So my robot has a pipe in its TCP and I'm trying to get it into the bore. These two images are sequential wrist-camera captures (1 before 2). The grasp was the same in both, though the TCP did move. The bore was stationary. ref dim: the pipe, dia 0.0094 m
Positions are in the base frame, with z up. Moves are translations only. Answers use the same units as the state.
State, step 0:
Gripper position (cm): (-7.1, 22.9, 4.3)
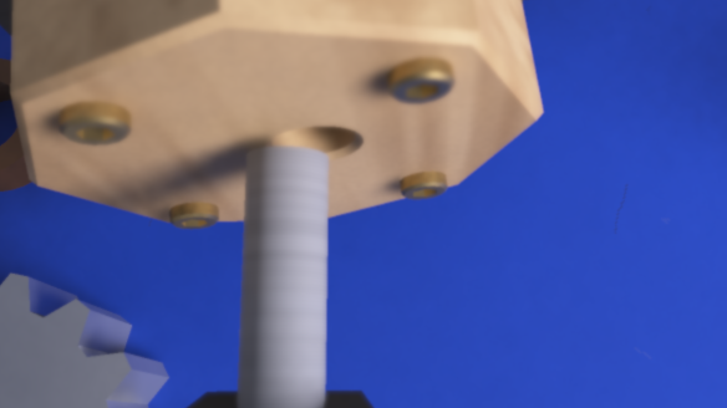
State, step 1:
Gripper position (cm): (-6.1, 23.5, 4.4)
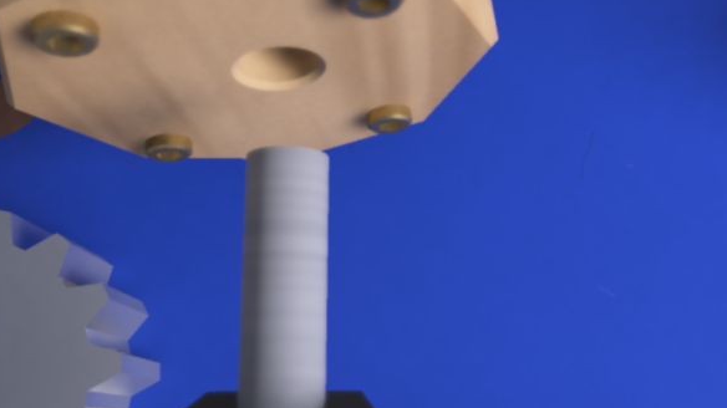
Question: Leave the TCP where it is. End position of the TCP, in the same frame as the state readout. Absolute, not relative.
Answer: (-6.1, 23.5, 4.4)
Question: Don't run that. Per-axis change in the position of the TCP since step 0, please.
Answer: (1.0, 0.6, 0.1)
